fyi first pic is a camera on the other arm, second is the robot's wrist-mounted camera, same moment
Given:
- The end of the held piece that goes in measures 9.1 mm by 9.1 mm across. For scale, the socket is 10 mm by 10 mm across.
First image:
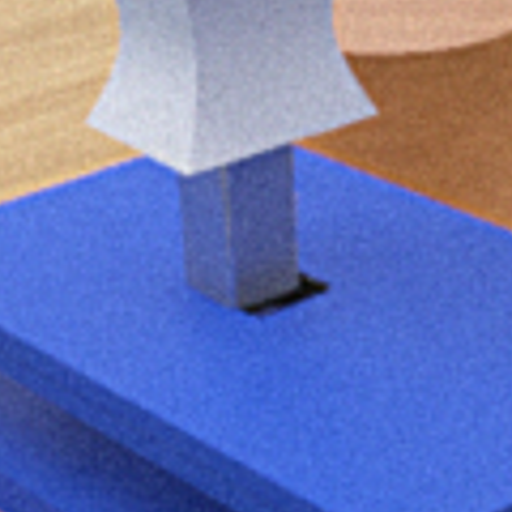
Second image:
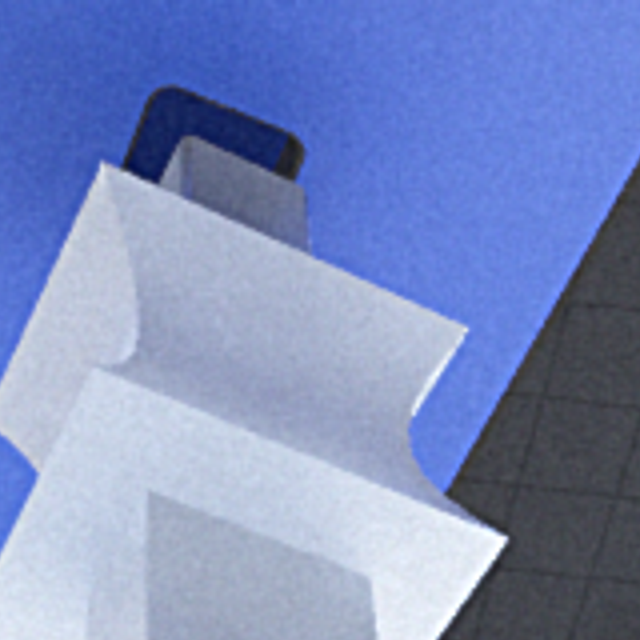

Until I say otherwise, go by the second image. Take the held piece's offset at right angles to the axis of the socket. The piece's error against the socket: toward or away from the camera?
Away
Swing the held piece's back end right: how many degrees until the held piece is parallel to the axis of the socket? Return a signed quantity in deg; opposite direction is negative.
-1
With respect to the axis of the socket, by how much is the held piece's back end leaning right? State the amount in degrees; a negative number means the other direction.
1
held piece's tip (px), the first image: [242, 285]
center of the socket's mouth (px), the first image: [265, 287]
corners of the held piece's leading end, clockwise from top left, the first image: [185, 284], [251, 260], [299, 287], [233, 311]
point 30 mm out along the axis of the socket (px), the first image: [252, 11]
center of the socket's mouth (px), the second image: [203, 184]
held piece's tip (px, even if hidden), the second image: [217, 218]
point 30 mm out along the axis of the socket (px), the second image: [202, 447]
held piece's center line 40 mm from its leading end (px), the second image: [229, 594]
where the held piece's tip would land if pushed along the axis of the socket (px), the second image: [217, 216]
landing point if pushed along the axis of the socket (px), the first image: [242, 287]
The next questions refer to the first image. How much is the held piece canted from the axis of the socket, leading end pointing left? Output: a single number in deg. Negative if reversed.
0
